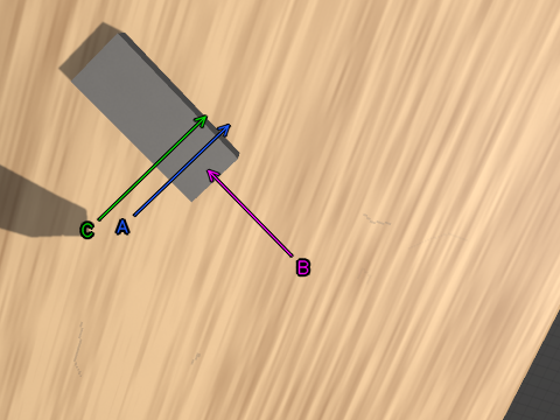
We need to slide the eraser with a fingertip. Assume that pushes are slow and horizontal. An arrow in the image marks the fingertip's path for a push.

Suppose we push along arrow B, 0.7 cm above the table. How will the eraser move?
It slides along with almost no turn.
